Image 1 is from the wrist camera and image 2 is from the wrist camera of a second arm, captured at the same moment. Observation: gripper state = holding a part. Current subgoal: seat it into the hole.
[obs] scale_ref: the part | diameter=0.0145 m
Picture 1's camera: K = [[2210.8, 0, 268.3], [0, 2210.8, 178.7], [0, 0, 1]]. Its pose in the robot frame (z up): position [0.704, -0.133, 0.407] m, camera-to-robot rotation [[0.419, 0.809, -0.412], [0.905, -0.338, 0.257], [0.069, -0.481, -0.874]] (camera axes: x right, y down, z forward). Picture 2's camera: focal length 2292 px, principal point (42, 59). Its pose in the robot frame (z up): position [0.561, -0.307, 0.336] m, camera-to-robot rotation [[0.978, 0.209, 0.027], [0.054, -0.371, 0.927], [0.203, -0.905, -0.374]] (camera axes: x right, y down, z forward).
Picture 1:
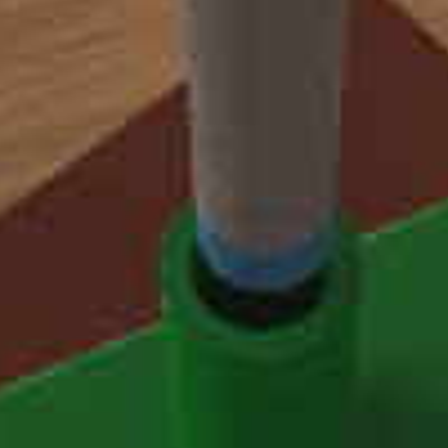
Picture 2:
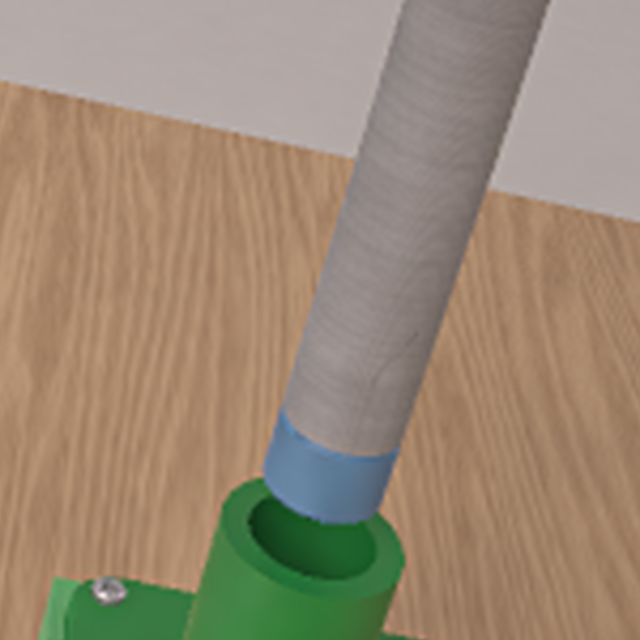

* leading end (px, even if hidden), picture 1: (265, 233)
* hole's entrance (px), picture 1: (260, 265)
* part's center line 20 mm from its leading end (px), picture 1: (265, 146)
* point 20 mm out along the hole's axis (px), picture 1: (260, 182)
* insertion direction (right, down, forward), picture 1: [0.00, 0.45, 0.89]
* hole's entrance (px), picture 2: (312, 535)
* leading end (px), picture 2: (320, 489)
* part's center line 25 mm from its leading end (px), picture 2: (376, 314)
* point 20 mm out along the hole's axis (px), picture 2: (356, 399)
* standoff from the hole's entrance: 6.1 mm
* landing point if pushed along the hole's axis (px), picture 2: (307, 530)
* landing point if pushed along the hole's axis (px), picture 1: (265, 257)
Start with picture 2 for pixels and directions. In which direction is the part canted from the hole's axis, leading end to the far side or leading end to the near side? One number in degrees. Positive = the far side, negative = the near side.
0.0
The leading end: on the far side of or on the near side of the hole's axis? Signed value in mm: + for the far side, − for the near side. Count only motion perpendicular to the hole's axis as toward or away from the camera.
0.6
